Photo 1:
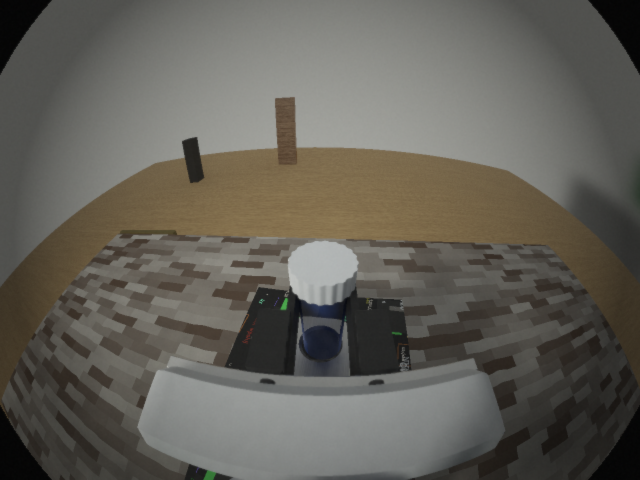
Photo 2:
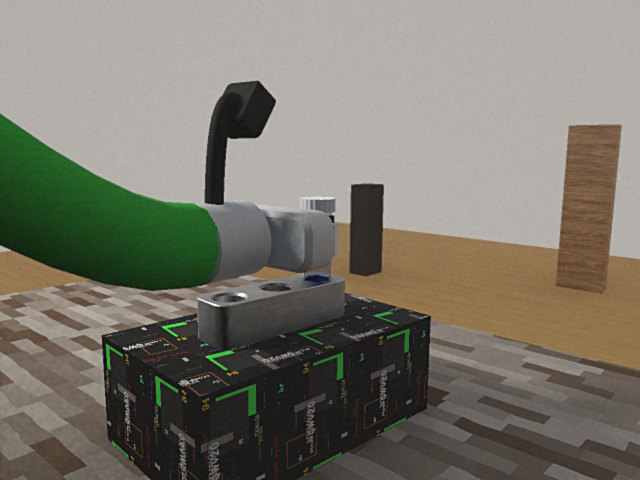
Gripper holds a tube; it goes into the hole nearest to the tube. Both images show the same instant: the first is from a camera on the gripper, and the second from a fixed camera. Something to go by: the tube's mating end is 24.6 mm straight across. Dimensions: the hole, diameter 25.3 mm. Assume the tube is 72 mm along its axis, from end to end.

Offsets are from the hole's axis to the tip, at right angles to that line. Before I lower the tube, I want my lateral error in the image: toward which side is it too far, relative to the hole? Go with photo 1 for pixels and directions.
The right.
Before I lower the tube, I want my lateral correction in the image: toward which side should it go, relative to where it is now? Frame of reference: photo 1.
The left.
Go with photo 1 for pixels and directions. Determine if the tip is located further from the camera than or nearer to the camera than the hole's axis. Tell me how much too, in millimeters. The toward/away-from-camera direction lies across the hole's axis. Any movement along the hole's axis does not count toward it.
1 mm nearer
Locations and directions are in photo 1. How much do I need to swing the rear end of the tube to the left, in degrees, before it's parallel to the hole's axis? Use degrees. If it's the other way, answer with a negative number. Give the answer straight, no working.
0
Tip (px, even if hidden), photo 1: x=322, y=343
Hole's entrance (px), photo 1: x=320, y=343
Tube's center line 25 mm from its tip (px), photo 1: x=322, y=323
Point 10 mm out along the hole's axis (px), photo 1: x=320, y=335
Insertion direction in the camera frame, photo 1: [0.00, 0.83, 0.56]
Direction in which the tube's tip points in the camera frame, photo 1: [0.00, 0.83, 0.56]
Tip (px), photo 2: x=317, y=278
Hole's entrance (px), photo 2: x=316, y=278
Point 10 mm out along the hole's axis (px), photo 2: x=317, y=267
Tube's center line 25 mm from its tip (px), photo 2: x=317, y=251
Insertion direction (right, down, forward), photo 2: [-0.01, 0.99, 0.17]
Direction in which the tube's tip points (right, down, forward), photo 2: [-0.01, 0.99, 0.17]
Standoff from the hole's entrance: 0 mm
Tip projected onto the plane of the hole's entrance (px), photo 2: x=317, y=278
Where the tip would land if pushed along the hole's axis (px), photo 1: x=322, y=344
